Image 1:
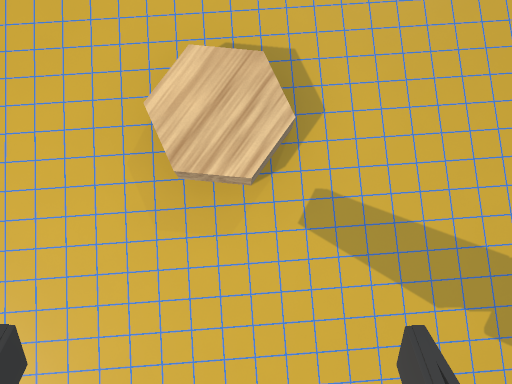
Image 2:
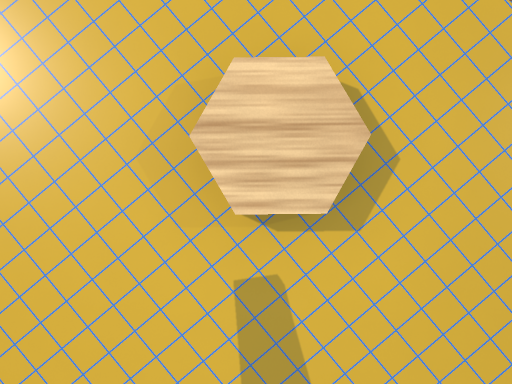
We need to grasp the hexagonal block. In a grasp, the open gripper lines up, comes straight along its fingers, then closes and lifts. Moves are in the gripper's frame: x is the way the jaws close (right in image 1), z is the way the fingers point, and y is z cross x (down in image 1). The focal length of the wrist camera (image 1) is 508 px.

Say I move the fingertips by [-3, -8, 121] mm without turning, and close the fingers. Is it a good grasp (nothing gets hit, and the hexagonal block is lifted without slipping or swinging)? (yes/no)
no

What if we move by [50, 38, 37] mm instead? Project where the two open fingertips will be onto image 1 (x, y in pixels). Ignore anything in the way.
[215, 339] and [491, 340]

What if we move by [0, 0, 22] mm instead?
[49, 289] and [382, 290]

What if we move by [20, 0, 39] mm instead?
[125, 256] and [429, 257]

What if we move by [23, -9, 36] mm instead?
[128, 241] and [445, 242]

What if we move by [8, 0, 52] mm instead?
[100, 234] and [387, 235]

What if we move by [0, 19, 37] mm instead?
[72, 303] and [365, 304]
